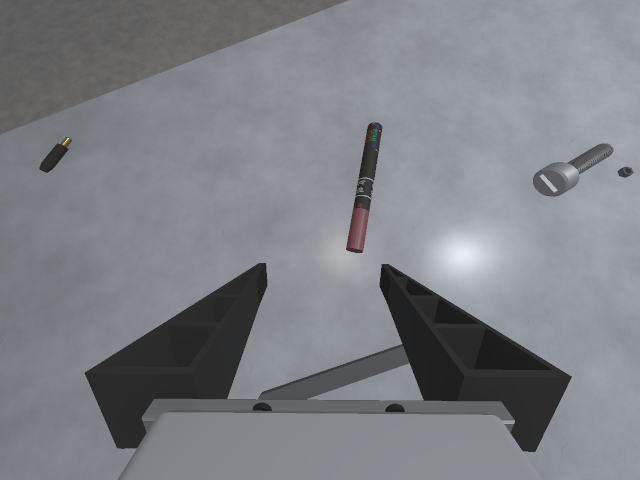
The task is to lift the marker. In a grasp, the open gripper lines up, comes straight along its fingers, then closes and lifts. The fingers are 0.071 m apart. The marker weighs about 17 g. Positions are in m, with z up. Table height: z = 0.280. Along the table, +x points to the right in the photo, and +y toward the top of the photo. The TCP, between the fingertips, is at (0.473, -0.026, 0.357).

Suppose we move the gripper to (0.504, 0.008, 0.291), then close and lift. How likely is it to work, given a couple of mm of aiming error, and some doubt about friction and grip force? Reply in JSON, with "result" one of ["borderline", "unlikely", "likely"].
{"result": "borderline"}

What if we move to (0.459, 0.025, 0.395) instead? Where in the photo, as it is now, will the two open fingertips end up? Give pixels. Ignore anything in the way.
(231, 169) and (365, 170)

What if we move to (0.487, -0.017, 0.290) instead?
(298, 273) and (377, 274)

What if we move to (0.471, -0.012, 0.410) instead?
(238, 226) and (404, 228)

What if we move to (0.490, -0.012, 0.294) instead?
(301, 267) and (380, 268)

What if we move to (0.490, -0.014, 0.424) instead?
(276, 220) and (468, 221)

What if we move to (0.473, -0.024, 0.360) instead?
(266, 270) and (381, 271)

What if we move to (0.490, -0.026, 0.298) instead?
(301, 282) and (383, 283)

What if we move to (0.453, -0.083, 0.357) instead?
(225, 376) and (351, 377)
